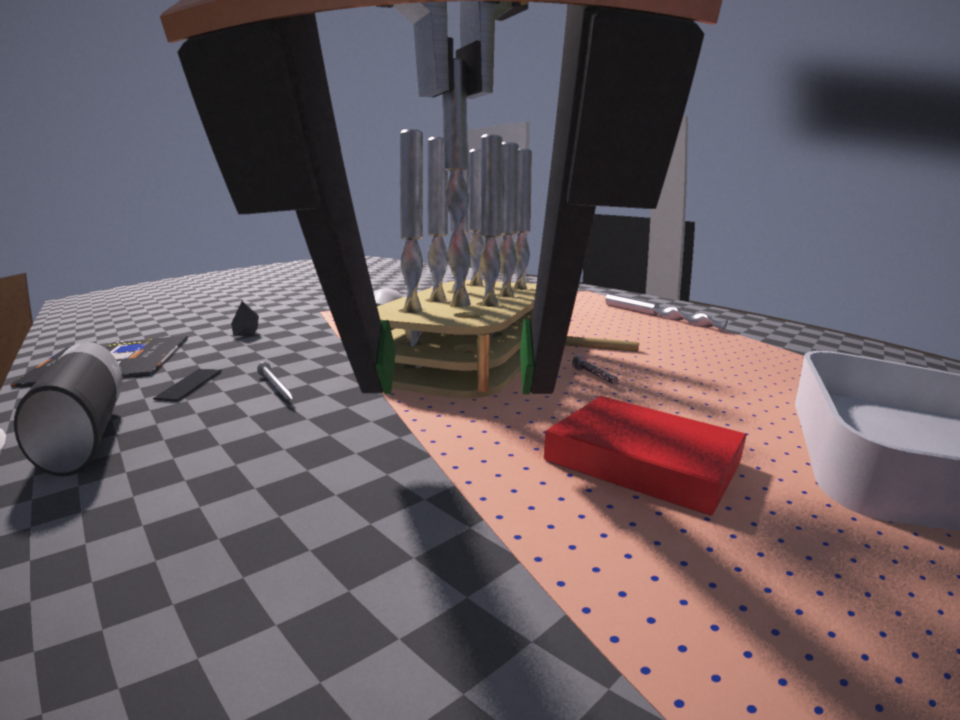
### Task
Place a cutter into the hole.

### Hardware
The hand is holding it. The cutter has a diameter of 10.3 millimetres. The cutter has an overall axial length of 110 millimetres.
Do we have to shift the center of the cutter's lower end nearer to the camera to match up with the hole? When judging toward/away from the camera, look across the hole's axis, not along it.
Yes
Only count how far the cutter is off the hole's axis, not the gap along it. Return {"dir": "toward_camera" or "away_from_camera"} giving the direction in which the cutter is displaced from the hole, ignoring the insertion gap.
{"dir": "away_from_camera"}
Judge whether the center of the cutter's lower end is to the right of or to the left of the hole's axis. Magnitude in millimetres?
Left, 3.7 mm
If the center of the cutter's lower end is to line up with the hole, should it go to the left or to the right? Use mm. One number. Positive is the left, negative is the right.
-3.7
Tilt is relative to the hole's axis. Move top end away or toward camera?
away
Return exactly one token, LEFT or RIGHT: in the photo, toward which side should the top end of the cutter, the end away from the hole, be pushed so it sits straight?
RIGHT
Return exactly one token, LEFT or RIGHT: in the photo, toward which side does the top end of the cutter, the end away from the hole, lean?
LEFT
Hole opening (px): x=468, y=315
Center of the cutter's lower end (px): x=460, y=305
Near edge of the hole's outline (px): x=468, y=317
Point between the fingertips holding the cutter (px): x=455, y=94
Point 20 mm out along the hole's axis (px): x=469, y=270
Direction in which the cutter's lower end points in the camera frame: [0.02, 0.94, 0.35]
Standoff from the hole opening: 3.0 mm
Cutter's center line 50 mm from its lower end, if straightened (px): x=461, y=194
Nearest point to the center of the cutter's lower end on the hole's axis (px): x=468, y=308
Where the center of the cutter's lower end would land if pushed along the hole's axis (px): x=460, y=312
